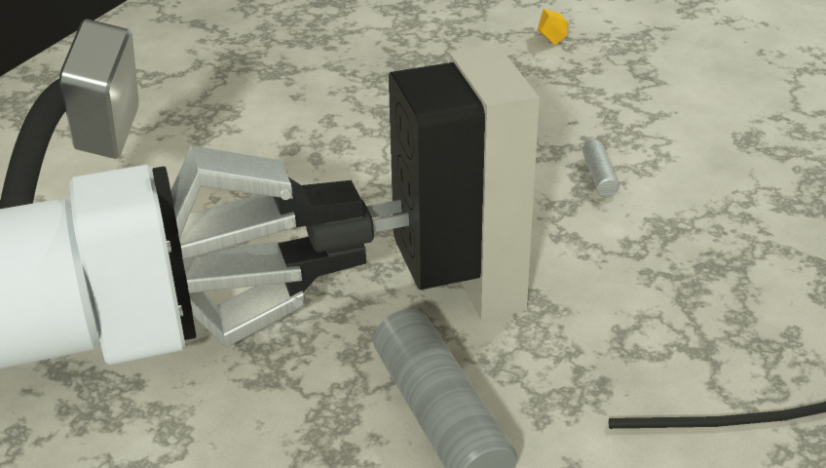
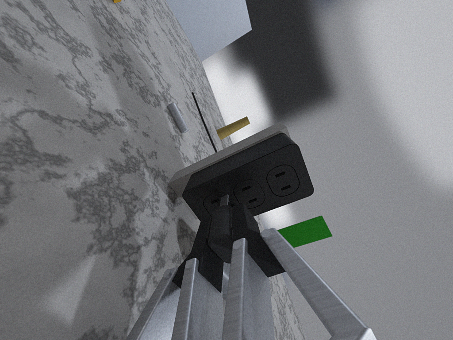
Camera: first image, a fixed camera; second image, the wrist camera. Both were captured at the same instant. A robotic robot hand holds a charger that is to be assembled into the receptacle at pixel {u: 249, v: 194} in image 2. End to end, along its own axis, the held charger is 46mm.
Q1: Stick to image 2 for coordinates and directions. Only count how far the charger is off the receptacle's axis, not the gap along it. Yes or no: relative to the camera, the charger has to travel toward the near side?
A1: Yes
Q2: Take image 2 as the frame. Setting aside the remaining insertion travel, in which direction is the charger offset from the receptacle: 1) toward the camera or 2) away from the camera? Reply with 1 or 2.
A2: 2
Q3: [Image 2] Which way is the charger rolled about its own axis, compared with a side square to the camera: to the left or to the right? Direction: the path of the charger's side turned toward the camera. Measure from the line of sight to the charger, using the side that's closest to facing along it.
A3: Left
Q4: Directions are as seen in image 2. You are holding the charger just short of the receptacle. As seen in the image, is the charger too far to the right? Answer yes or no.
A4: No
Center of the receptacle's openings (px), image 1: (405, 182)
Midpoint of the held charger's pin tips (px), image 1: (405, 212)
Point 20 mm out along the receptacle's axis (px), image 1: (363, 189)
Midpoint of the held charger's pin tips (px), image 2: (229, 201)
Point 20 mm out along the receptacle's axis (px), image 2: (251, 211)
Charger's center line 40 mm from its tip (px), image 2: (227, 242)
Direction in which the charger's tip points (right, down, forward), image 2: [0.04, -0.44, 0.90]
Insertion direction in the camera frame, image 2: [0.04, -0.44, 0.90]
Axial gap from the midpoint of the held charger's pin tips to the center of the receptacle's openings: 0.2 mm
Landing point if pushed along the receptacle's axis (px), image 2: (229, 201)
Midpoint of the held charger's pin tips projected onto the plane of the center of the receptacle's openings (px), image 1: (405, 212)
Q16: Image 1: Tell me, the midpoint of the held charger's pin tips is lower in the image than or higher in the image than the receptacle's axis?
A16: Lower
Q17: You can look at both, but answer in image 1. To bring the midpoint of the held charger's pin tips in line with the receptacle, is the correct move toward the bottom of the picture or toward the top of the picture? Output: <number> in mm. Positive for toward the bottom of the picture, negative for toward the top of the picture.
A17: -13.8
